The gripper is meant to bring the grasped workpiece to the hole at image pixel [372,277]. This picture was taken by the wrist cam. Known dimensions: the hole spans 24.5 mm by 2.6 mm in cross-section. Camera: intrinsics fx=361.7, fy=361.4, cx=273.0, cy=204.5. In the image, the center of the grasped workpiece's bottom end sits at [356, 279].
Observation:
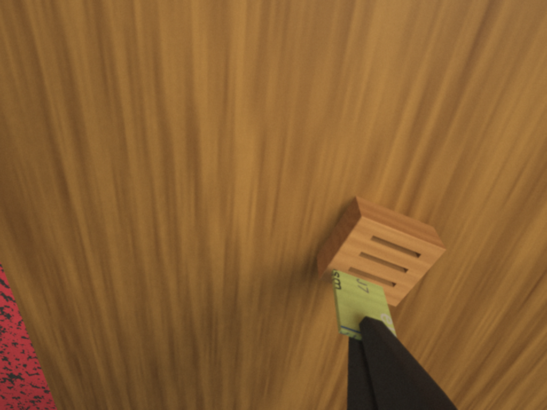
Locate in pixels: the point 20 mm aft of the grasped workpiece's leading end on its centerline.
[364, 315]
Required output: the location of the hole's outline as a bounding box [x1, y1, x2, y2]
[347, 266, 396, 287]
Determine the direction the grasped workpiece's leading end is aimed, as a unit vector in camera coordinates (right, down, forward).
[0.05, -0.52, 0.85]
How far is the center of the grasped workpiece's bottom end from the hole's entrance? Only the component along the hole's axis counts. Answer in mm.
9.7 mm
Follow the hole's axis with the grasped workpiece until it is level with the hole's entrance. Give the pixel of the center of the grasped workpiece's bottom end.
[353, 264]
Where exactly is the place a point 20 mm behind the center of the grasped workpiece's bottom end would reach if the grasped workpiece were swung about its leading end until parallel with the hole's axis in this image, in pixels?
[364, 315]
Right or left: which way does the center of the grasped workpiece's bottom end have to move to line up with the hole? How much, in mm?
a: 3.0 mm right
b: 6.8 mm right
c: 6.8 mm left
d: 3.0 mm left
b
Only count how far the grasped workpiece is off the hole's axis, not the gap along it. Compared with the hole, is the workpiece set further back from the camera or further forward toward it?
Further forward
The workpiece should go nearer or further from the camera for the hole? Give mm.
Further, 10.0 mm.
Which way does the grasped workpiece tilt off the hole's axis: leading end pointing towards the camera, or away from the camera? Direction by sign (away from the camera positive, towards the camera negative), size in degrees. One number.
0
